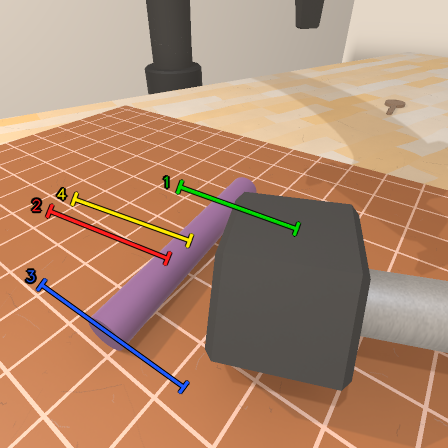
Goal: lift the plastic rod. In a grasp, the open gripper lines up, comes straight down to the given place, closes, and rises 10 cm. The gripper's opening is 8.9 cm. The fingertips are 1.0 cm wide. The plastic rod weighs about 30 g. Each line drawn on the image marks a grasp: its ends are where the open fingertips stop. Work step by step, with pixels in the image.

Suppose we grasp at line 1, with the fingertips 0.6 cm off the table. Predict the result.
Open fingertips: (179, 186) and (296, 228)
Way in: clear.
The fingers overlap it by 1.2 cm from their tips.
Width at the pads: 1.8 cm
Once gripped, the pads press on it head-on.
Weight: about 30 g
Center of mass: (193, 243), 4.6 cm horizontally from the middle of where it's gripped
The pads can hold that.
Answer: It's held firmly, and lifts cleanly.
